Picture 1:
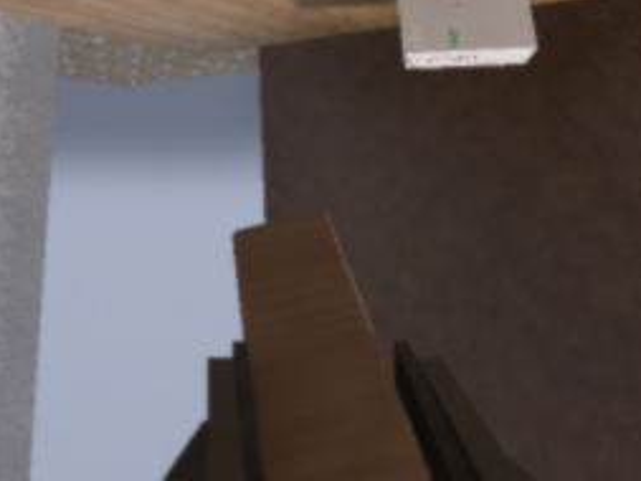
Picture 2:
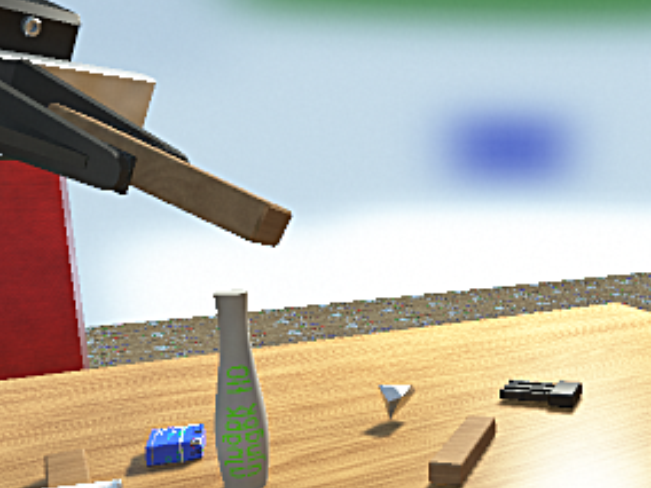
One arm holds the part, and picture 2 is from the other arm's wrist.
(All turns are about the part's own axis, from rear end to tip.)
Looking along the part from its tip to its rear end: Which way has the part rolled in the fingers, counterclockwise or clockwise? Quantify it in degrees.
Clockwise, 14°
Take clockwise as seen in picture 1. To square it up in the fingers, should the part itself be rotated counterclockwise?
No
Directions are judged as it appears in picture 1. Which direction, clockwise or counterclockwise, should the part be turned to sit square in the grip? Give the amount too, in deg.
Clockwise, 14°
